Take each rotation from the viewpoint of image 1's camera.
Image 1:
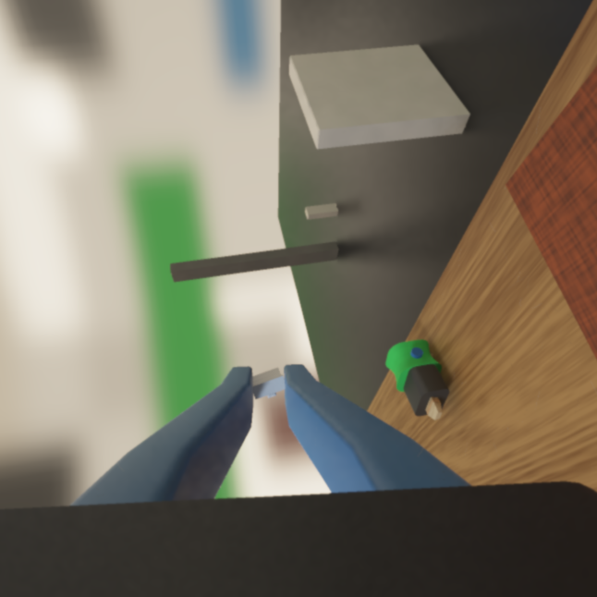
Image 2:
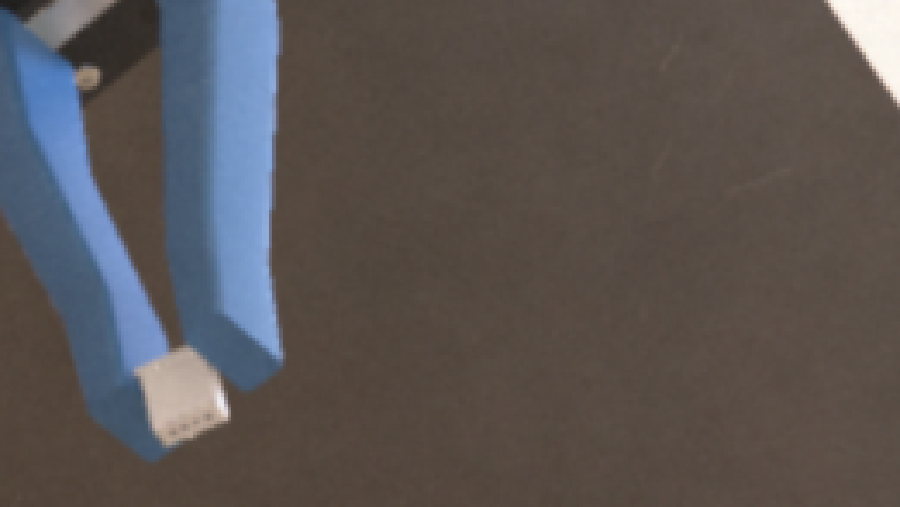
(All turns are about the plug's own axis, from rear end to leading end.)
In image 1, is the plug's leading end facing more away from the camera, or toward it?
away
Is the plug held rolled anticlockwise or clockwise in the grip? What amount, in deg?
anticlockwise, 17 degrees
